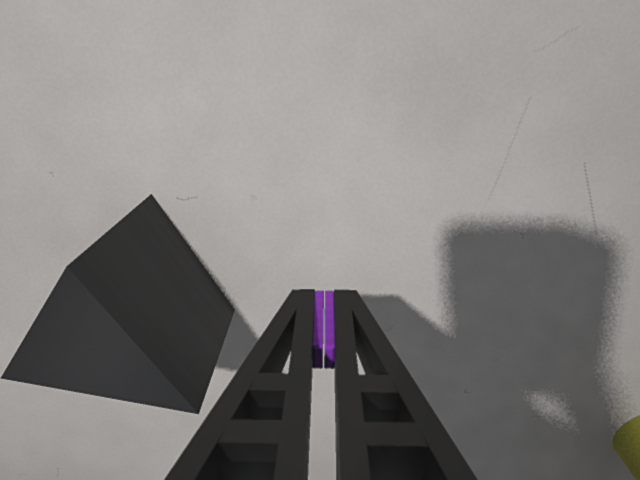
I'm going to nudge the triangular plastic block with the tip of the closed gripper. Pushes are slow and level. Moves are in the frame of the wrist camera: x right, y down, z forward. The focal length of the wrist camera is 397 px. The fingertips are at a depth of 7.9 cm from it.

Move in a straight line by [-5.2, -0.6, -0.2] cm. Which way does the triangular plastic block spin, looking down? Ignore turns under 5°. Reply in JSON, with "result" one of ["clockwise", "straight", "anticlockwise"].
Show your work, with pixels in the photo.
The push goes from [324, 299] to [55, 270].
In the photo, it goes mostly left.
The center of mass is at [132, 303]. Projected to the push's height, it's at [105, 339].
The push's line passes above the center of mass.
Pushing left, above the center of mass, turns it counterclockwise.
Answer: {"result": "anticlockwise"}
